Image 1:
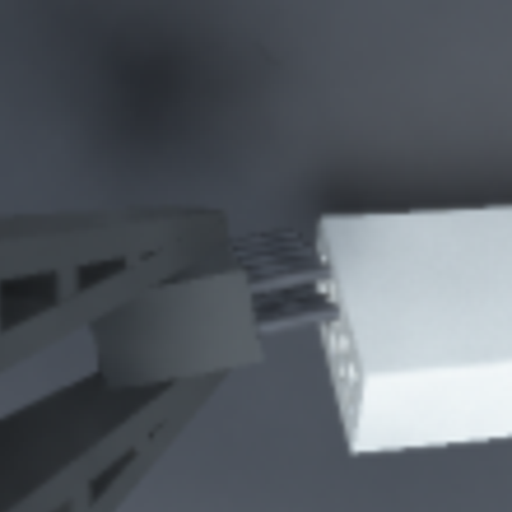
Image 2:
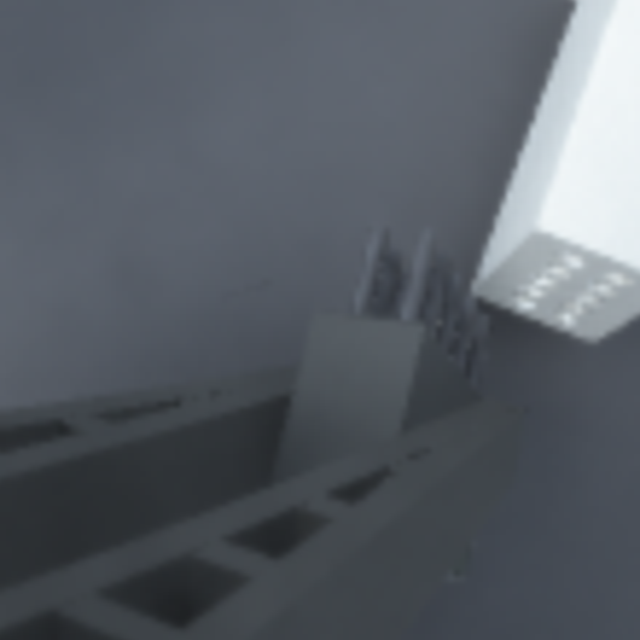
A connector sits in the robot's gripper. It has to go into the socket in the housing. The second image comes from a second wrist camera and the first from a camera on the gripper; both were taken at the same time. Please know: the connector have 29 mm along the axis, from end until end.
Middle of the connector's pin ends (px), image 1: [314, 271]
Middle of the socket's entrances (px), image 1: [335, 331]
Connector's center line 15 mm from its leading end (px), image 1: [197, 294]
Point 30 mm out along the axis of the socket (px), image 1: [111, 343]
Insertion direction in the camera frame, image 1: [0.97, 0.00, 0.24]
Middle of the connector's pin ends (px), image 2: [434, 275]
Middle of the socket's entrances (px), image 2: [567, 290]
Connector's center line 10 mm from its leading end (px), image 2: [413, 365]
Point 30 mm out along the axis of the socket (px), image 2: [476, 557]
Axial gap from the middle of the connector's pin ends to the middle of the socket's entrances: 4.5 mm
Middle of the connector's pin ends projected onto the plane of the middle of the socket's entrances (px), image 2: [449, 235]
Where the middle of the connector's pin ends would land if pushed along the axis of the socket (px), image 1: [349, 269]

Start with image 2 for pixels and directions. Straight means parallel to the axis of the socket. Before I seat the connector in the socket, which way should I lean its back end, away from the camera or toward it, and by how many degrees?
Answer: Away from the camera, by 5 degrees.

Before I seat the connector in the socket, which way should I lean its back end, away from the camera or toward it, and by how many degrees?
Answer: Away from the camera, by 5 degrees.

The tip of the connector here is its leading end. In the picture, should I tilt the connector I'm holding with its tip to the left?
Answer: No

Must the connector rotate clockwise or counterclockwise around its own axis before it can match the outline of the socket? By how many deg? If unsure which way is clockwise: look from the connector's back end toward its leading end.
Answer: 30 degrees clockwise

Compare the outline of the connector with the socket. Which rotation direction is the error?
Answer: Counterclockwise

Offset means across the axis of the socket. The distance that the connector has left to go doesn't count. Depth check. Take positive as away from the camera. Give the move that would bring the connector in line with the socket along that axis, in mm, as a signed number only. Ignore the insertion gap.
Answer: +4.1

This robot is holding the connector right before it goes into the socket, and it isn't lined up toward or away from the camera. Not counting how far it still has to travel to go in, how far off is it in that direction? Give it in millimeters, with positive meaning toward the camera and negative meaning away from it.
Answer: +4.1 mm
